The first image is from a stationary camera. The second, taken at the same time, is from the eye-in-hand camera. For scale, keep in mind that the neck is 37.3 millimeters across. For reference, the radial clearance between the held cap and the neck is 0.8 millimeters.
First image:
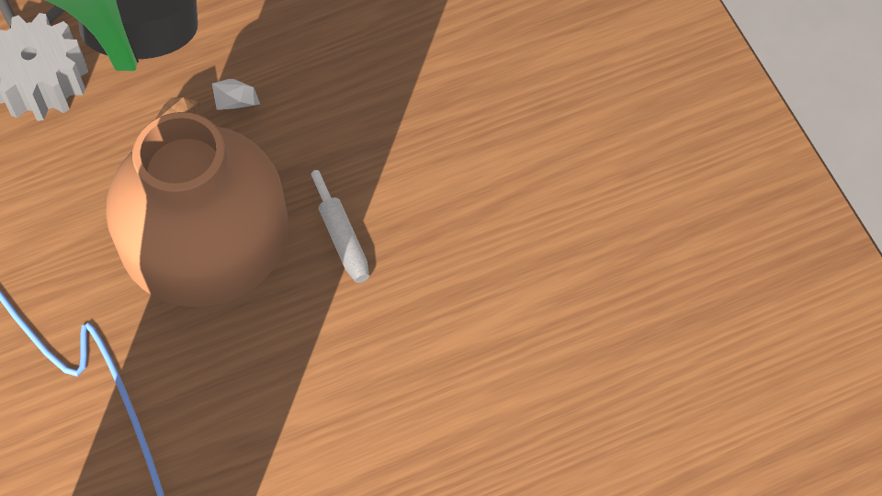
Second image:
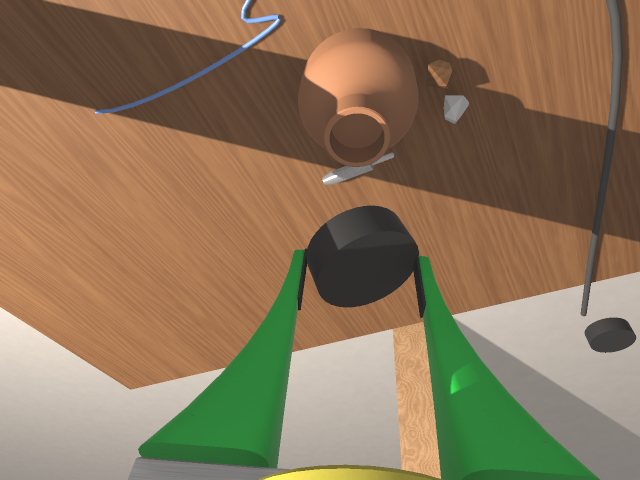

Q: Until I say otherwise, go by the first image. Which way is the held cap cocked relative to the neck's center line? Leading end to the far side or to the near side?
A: near side
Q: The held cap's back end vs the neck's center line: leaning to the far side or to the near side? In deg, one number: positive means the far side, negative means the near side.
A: 20
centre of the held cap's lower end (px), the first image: (138, 26)
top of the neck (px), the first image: (178, 150)
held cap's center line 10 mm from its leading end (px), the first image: (136, 2)
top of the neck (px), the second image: (356, 139)
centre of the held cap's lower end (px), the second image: (354, 245)
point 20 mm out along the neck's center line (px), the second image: (356, 158)
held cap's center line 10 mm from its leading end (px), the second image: (364, 263)
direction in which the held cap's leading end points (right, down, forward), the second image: [-0.30, -0.67, 0.68]
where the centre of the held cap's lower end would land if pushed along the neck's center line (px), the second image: (356, 138)
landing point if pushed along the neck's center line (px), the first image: (177, 150)
